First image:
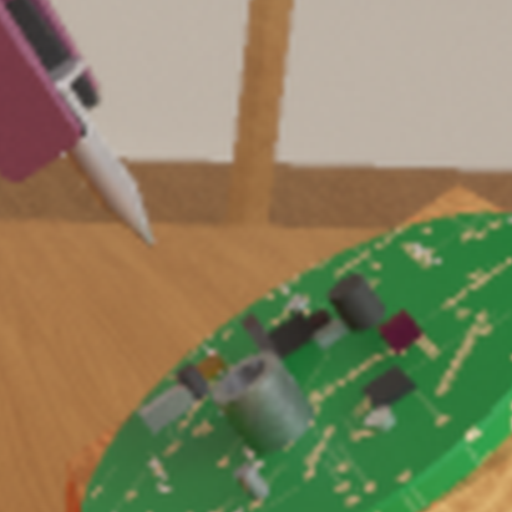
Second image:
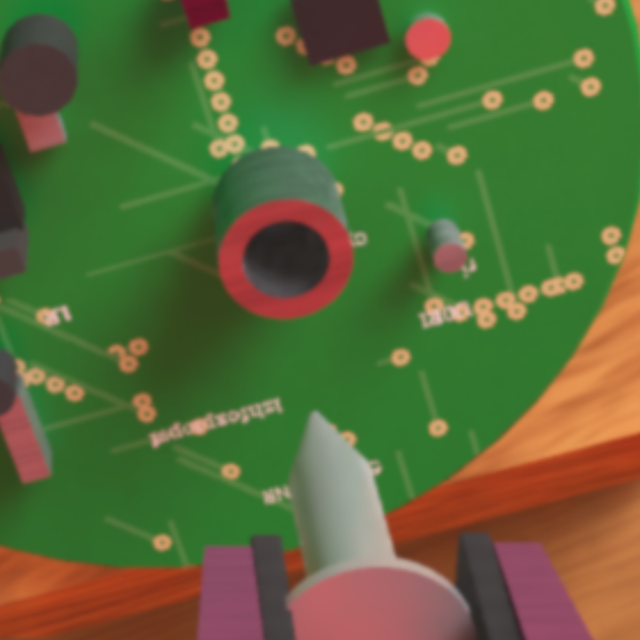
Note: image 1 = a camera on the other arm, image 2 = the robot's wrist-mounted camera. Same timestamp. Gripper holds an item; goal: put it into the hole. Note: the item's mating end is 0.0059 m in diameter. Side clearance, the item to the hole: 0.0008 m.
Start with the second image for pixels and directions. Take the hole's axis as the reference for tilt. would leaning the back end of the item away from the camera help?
yes
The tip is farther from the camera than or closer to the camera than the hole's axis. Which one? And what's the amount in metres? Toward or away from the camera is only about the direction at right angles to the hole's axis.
Closer, 0.0006 m
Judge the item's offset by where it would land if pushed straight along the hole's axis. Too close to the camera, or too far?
Too close.
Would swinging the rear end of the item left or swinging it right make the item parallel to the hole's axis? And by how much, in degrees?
Left, 1.6°
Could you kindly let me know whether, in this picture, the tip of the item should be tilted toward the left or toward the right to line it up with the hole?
The tip should be tilted toward the right.
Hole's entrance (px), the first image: (243, 377)
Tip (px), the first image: (151, 243)
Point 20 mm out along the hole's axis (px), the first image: (167, 274)
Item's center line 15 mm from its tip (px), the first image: (94, 160)
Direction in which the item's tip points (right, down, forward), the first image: [0.57, 0.77, 0.29]
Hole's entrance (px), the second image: (286, 259)
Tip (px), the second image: (314, 416)
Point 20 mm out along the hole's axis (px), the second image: (309, 385)
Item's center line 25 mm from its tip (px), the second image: (364, 625)
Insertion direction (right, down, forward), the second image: [-0.02, -0.37, 0.93]
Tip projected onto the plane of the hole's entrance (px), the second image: (285, 253)
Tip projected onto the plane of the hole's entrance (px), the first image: (247, 374)
